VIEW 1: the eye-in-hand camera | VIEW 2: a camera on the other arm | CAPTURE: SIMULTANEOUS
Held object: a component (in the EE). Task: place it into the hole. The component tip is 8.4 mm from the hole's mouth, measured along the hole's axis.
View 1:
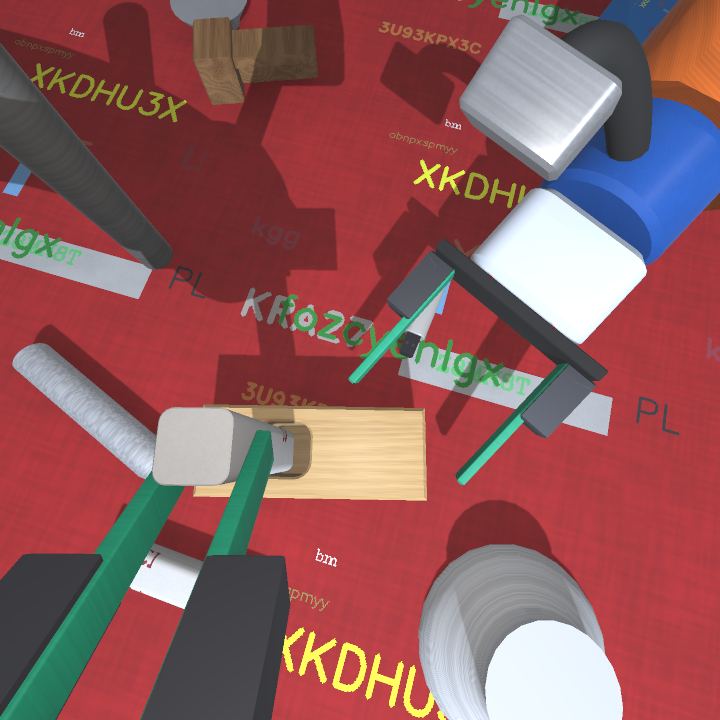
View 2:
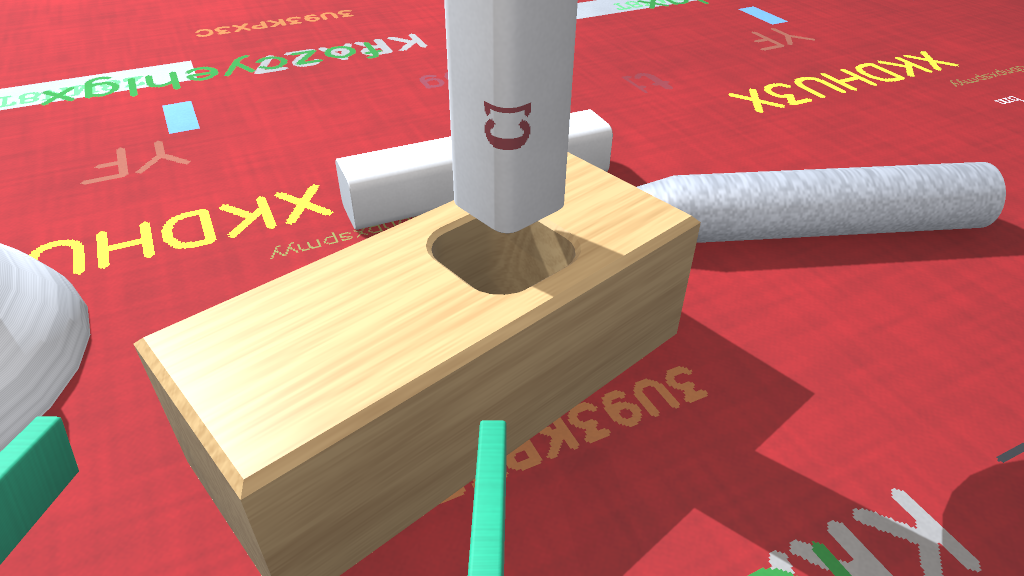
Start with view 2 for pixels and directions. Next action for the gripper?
It's lined up and straight, so push it straight in.
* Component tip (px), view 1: (273, 450)
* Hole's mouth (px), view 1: (282, 448)
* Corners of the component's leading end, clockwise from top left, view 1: (255, 430), (294, 430), (292, 471), (252, 470)
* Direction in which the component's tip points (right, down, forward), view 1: [0.00, 0.24, 0.97]
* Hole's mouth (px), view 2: (503, 245)
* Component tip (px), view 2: (509, 203)
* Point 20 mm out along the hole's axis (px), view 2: (503, 154)
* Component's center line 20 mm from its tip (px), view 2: (510, 105)
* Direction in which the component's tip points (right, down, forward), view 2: [-0.01, 0.77, 0.64]
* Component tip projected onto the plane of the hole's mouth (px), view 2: (508, 238)
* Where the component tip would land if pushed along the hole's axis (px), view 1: (277, 450)
